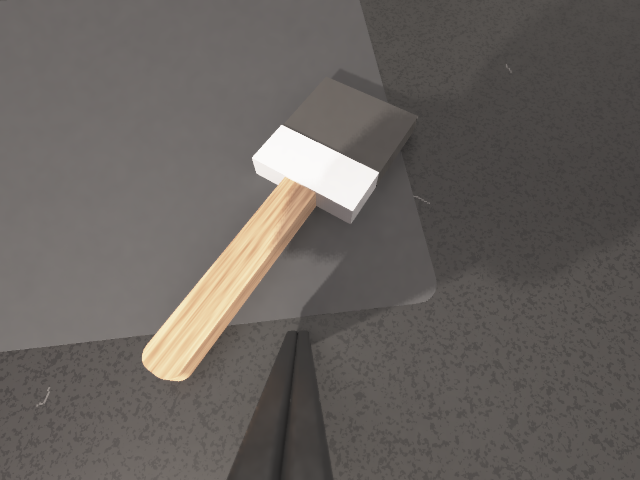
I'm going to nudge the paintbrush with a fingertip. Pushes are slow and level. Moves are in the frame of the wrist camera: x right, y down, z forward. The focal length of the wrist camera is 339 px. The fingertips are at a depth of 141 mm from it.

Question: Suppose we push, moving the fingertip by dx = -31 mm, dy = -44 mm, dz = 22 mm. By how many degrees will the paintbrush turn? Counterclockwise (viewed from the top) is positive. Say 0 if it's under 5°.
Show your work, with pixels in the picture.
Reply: The push goes from [298, 339] to [236, 234].
In the picture, it goes mostly up.
The center of mass is at [306, 183].
The push's line passes left of the center of mass.
Pushing up, left of the center of mass, turns it clockwise.
Answer: -18
